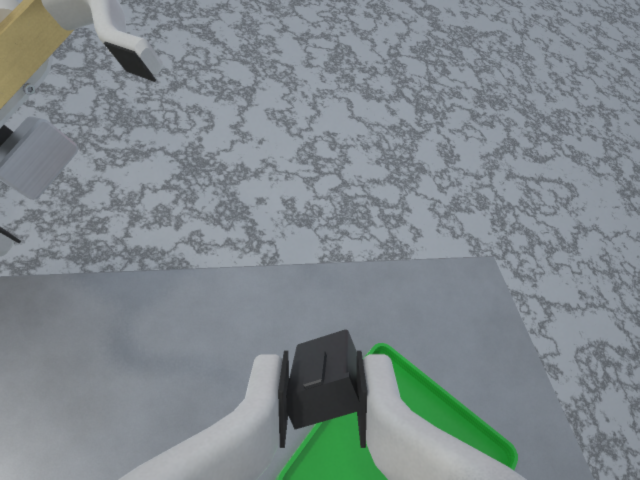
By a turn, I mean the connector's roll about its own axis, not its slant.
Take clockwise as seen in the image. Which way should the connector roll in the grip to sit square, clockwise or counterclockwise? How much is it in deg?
Clockwise, 21°

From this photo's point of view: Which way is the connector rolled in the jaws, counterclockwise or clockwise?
Counterclockwise

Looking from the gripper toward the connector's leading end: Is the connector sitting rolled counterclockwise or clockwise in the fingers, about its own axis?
Counterclockwise

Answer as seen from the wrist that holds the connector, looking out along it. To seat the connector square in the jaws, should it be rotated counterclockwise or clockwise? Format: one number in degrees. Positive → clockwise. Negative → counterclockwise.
21
